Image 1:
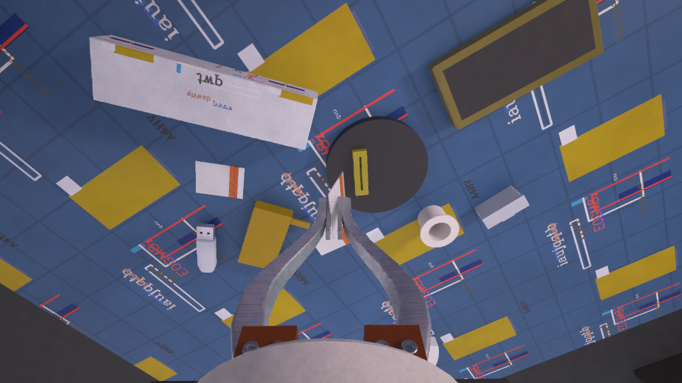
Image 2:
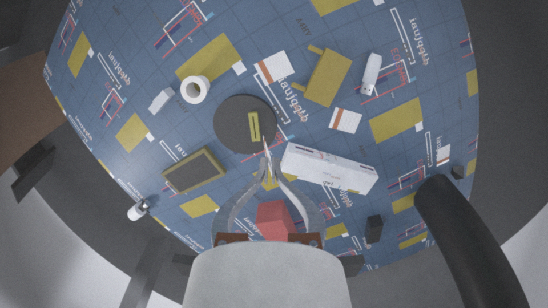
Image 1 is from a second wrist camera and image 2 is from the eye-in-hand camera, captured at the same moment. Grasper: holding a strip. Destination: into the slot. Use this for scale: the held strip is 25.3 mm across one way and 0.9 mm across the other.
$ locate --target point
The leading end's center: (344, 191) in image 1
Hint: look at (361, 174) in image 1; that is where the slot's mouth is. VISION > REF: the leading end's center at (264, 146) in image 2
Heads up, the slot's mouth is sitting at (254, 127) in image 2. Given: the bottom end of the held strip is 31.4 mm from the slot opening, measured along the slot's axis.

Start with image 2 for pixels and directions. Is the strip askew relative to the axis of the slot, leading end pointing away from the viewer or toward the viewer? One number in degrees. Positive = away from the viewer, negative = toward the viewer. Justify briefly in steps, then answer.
Leading end at (264, 146)
30 mm back along its center line: (271, 167)
If it were straight, that would be at (260, 165)
The difference has a component of 0.5 px away from the viewer
At about 0.98 px/mm, that's 0.5 / 0.98 = 0.5 mm
Its back end leans asin(0.5 / 30) = 1° that way, so its leading end points toward the viewer
So: -1
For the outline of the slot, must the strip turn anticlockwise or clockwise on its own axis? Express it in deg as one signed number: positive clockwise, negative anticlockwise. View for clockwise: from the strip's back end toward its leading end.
1
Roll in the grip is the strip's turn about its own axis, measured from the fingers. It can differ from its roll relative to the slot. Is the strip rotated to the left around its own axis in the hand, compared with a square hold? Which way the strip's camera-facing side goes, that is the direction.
Yes
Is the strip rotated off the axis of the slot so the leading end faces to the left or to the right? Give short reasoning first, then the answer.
Leading end at (264, 146)
30 mm back along its center line: (271, 167)
If it were straight, that would be at (260, 165)
The difference has a component of 10.7 px to the right
At about 1.23 px/mm, that's 10.7 / 1.23 = 8.7 mm
Its back end leans asin(8.7 / 30) = 17° that way, so its leading end points to the left
So: Left
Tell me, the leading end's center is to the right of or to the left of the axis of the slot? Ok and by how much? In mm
Right, 14.7 mm
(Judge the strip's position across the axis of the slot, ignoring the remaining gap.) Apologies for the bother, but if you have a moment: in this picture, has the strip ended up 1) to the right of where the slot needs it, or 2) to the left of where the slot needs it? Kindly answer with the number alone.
1
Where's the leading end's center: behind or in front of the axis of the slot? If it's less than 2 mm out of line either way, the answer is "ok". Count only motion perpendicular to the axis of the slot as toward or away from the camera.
ok
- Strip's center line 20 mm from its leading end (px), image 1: (336, 205)
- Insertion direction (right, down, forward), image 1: [-0.07, -0.48, 0.87]
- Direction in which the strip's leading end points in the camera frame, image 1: [0.21, -0.39, 0.90]
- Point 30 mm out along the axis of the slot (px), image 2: (249, 141)
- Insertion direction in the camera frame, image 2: [0.06, -0.55, 0.83]
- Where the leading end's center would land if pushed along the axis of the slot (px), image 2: (267, 131)
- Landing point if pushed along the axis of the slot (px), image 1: (340, 169)
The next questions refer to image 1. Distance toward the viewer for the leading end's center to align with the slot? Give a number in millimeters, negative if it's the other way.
-6.9
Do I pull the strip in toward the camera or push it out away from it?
Push it out away from the camera, 6.9 mm.
